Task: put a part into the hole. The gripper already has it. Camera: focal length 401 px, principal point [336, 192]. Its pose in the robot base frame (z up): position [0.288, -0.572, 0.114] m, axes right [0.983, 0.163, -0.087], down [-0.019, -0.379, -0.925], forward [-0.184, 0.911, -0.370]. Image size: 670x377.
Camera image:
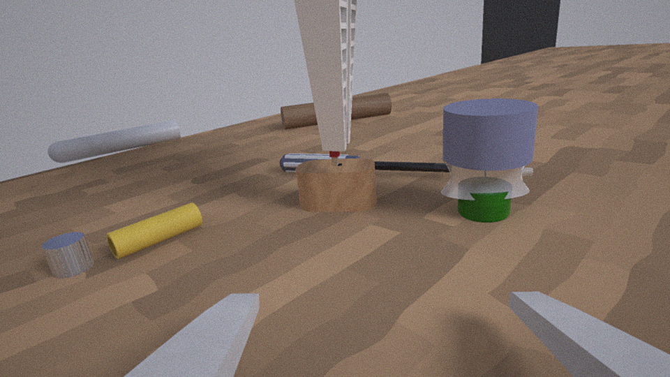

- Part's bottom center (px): [335, 165]
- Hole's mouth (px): [338, 164]
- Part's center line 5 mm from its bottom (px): [334, 155]
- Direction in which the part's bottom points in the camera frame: [0.05, 0.92, 0.38]
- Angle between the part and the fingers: 0°
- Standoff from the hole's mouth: 4.3 mm
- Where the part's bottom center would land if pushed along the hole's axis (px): [335, 173]
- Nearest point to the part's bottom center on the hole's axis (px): [338, 157]
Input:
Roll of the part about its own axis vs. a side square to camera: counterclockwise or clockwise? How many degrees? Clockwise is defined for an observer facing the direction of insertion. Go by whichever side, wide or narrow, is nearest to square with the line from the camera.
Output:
Can't tell exactly from this view: probably between 54° clockwise and 5° counterclockwise. I'd look again from closer, or from another side.
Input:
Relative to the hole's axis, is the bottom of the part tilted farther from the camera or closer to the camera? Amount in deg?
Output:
Unclear from this view: somewhere between 21° closer and 12° farther. I'd look again from closer, or from another side.
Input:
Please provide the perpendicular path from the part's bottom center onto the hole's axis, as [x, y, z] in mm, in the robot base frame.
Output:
[-0.6, 13.6, 0.0]
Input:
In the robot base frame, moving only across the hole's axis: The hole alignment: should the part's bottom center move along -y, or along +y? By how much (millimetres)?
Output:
13.6 mm +y
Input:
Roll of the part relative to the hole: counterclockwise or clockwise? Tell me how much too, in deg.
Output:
Hard to tell from this view: somewhere between 27° clockwise and 33° counterclockwise. A closer look or another angle would help.
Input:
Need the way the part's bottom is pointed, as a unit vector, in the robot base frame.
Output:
[-0.04, 0.00, -1.00]
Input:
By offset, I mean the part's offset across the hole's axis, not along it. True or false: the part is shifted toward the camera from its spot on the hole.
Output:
True
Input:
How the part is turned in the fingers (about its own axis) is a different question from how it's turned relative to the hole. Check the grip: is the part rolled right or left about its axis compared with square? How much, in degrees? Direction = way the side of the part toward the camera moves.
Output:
Hard to tell from this view: probably between 44° left and 16° right. I'd look again from closer, or from another side.
